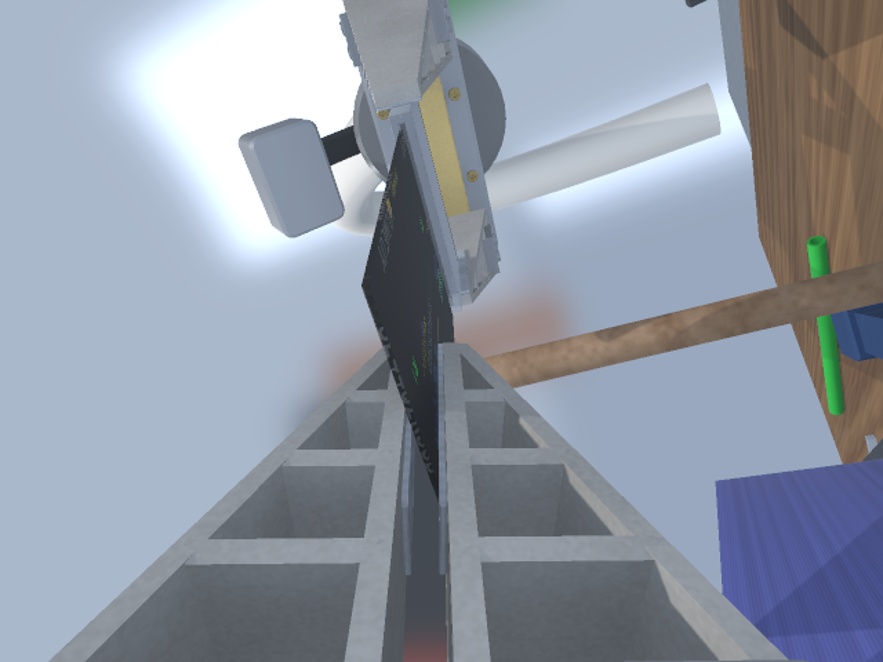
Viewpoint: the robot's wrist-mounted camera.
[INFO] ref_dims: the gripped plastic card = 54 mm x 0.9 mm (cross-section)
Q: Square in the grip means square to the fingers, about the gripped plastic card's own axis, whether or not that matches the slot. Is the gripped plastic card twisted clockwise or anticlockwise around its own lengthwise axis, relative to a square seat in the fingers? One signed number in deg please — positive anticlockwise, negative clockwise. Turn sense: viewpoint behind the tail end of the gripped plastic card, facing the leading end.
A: 14
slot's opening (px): (428, 223)
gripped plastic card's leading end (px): (428, 230)
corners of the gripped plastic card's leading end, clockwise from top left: (400, 136), (404, 135), (451, 311), (448, 311)
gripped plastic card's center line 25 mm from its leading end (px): (427, 270)
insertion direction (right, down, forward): [-0.01, -0.51, 0.86]
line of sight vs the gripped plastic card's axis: 21°
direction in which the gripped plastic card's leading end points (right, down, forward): [-0.01, -0.51, 0.86]
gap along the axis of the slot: 5.6 mm
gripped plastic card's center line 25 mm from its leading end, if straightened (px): (427, 270)
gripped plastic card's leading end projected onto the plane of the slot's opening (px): (428, 223)
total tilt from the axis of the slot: 0°
